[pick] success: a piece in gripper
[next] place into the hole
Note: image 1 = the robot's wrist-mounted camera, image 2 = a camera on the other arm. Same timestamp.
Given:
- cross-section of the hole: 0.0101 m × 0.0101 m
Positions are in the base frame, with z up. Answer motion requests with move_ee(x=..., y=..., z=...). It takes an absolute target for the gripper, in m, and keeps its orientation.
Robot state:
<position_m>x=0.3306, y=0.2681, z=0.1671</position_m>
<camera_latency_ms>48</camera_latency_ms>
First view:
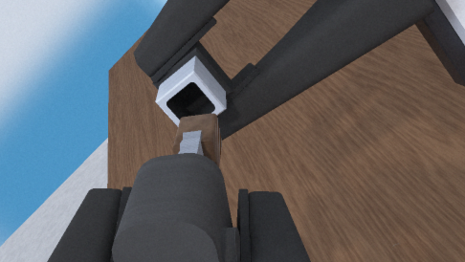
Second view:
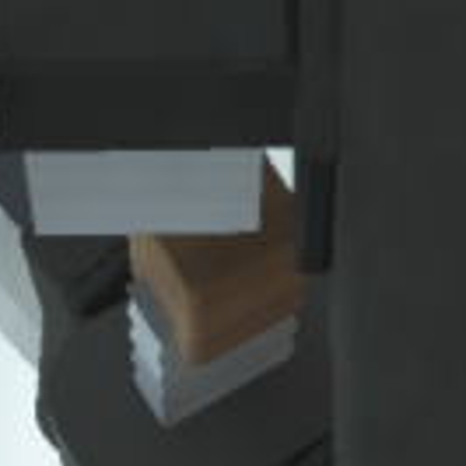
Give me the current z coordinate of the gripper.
0.1671
